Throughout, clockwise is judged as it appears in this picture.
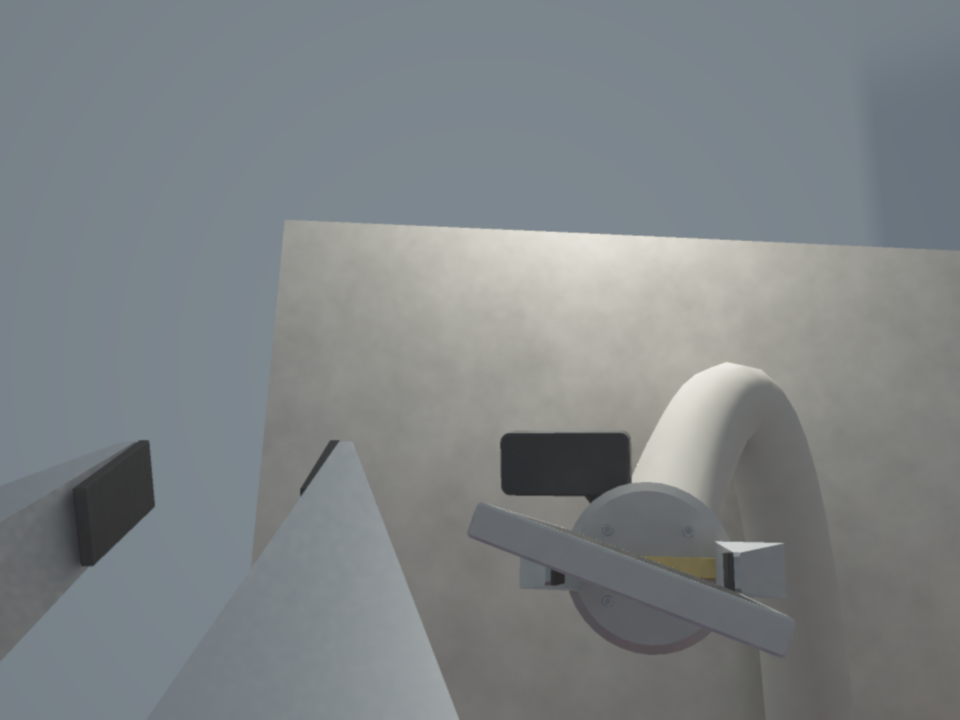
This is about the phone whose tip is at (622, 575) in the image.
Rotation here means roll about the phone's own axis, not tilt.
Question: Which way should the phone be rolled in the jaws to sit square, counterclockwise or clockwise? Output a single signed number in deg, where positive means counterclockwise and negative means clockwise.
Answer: 19
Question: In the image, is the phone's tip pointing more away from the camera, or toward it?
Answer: toward
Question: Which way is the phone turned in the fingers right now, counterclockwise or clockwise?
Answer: clockwise
